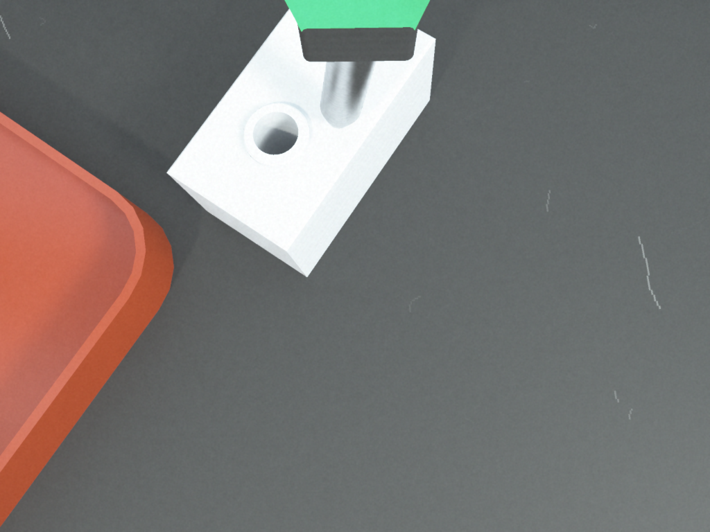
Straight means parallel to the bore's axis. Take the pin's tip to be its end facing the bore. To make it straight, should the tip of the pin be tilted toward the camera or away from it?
The tip should be tilted 4.9° toward the camera.

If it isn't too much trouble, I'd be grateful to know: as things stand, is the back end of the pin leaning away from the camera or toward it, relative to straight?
Toward

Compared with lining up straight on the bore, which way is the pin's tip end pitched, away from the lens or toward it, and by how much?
Away from the lens, 4.9°

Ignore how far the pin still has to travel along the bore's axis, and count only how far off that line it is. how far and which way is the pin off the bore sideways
15.0 mm right

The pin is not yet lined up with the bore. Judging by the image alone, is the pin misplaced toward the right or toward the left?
Toward the right

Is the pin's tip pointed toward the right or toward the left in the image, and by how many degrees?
Toward the left, 9.9°
